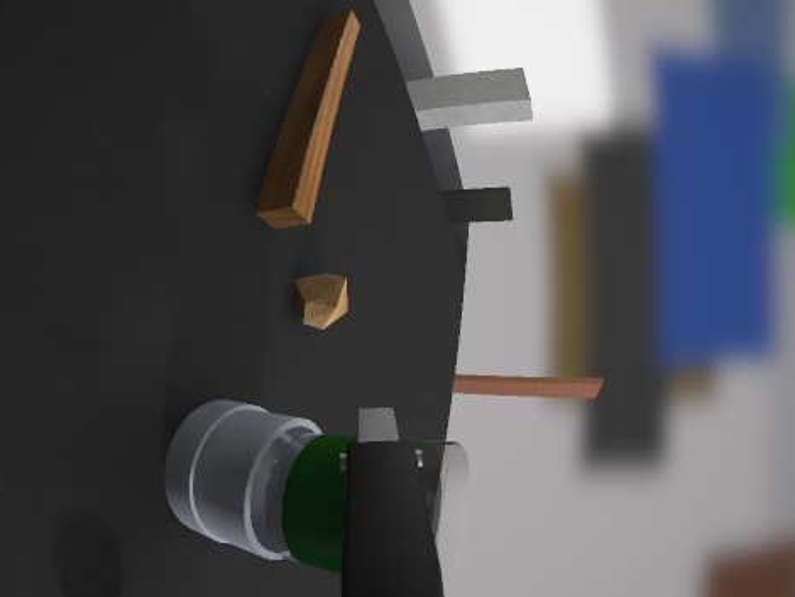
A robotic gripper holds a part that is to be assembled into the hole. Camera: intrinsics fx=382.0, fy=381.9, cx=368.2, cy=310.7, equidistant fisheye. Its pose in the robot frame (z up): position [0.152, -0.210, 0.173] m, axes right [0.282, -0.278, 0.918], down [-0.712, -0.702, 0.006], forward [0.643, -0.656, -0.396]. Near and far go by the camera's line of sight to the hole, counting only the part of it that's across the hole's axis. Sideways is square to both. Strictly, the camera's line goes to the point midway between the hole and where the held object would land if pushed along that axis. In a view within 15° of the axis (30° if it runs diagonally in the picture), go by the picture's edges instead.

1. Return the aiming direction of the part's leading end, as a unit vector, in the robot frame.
[-0.05, -0.07, -1.00]

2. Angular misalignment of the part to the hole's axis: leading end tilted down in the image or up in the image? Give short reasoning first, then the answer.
Leading end at (303, 496)
50 mm back along its center line: (414, 513)
If it were straight, that would be at (415, 521)
The difference has a component of 7.7 px up in the image
At about 2.53 px/mm, that's 7.7 / 2.53 = 3.0 mm
Its tail end leans asin(3.0 / 50) = 3° that way, so its leading end points down in the image
Answer: down

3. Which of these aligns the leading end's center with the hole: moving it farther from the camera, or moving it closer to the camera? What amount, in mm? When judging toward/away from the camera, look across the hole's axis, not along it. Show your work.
Leading end at (303, 496), hole at (293, 490)
Gap along the axis ≈ 4.9 mm
Pushed straight in, it lands at (293, 494)
Its miss has a component of 1.5 px farther from the camera
Scale that way ≈ 1.18 px/mm
Offset = 1.5 / 1.18 = 1.3 mm
Answer: 1.3 mm closer

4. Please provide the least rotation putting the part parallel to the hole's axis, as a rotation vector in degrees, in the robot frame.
[4, -3, 0]

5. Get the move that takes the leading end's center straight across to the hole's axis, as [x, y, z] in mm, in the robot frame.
[1.2, 1.6, 0.0]

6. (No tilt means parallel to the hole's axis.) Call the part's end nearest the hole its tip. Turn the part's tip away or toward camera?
toward

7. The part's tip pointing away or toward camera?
away

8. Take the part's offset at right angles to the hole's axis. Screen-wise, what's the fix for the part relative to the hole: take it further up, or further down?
Take it further up on the screen.

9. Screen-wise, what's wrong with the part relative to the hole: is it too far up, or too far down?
It's too far down on the screen.
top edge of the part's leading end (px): (315, 439)
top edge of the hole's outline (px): (310, 429)
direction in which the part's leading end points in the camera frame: [-0.91, 0.08, 0.41]
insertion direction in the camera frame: [-0.92, -0.01, 0.40]
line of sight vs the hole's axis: 59 deg
